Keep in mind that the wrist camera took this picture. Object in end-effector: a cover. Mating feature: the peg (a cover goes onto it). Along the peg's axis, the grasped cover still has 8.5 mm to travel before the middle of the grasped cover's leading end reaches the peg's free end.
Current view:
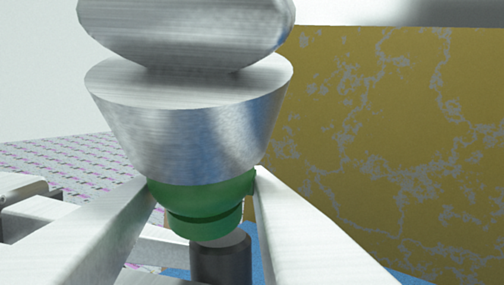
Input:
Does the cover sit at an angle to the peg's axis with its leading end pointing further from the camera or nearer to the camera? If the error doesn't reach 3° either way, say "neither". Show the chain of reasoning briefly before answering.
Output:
If it were straight, the cover would be seen about 69° from end-on
It's seen about 48° from end-on
Its rear end leans 69 - 48 = 21° nearer to the camera, so its leading end points further from the camera
=> further
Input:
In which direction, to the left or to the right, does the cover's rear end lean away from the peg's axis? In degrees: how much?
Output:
left, 1°
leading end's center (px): (205,214)
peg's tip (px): (220,235)
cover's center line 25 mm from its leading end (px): (200,157)
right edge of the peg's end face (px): (245,233)
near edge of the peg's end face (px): (221,247)
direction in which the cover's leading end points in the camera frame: [0.00, 0.86, 0.51]
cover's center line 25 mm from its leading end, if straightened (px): (202,148)
